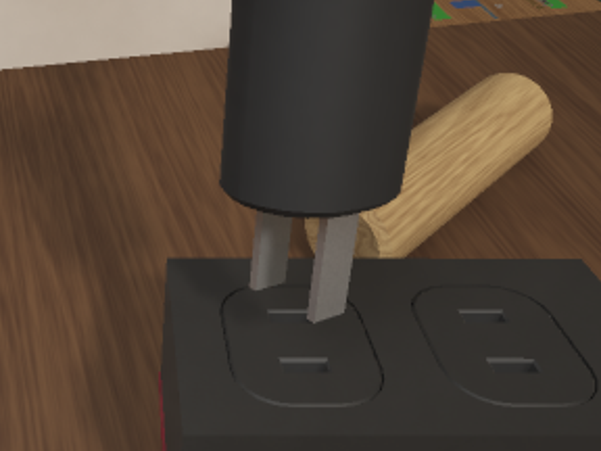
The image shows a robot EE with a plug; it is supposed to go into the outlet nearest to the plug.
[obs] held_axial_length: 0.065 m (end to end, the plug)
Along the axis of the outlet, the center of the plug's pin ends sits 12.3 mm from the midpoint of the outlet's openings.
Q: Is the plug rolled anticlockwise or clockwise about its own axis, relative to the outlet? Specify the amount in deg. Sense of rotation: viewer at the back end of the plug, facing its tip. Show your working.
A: Across its tip, its midline runs from [264, 285] to [329, 319]
Matched to the outlet, that would run from [285, 282] to [305, 323]
So it's rolled about 32° anticlockwise
Answer: anticlockwise, 32°

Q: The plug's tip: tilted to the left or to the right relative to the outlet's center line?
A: right

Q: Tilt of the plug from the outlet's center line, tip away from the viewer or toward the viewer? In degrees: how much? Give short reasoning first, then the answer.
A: If it were straight, the plug would be seen about 53° from end-on
It's seen about 65° from end-on
Its back end leans 65 - 53 = 12° away from the viewer, so its tip points toward the viewer
Answer: toward, 12°

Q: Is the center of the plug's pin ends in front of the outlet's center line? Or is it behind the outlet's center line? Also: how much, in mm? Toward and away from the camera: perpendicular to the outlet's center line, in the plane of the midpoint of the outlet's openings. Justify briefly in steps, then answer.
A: Tip at [295, 301], outlet at [297, 339]
Gap along the axis ≈ 12.3 mm
Pushed straight in, it lands at [284, 360]
Its miss has a component of 22.8 px toward the viewer
Scale that way ≈ 3.9 px/mm
Offset = 22.8 / 3.9 = 5.8 mm
Answer: in front, 5.8 mm

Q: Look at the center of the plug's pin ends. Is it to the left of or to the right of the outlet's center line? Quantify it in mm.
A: left, 1.6 mm
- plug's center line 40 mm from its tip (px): [327, 31]
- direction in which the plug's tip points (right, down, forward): [-0.02, 0.91, 0.41]
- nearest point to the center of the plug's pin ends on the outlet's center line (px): [309, 282]
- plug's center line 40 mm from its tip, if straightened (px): [342, 47]
